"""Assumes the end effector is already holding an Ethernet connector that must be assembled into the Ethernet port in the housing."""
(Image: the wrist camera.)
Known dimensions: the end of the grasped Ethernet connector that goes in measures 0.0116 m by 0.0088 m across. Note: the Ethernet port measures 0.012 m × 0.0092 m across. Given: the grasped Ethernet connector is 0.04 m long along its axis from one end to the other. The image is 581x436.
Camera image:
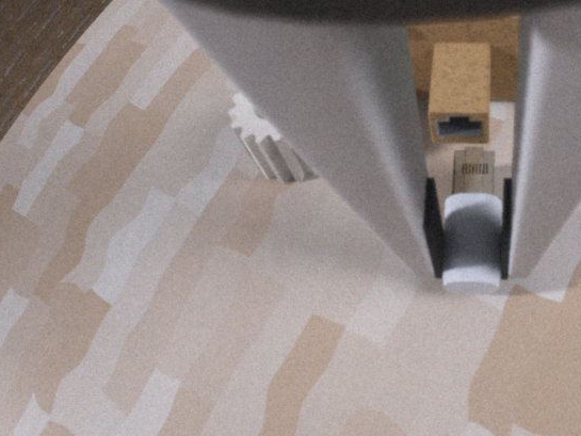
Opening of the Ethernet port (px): (459, 128)
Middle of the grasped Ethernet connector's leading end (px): (474, 156)
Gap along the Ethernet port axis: 1 mm
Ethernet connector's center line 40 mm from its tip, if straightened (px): (471, 287)
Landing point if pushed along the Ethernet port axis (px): (475, 152)
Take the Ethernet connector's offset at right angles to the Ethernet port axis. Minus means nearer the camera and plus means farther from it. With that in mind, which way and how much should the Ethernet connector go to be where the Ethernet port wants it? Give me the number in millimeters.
-12 mm
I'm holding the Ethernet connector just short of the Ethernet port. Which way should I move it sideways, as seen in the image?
Left.
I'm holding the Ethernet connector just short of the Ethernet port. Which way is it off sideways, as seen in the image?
Right.
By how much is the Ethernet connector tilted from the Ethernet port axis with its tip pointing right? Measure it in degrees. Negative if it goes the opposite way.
0
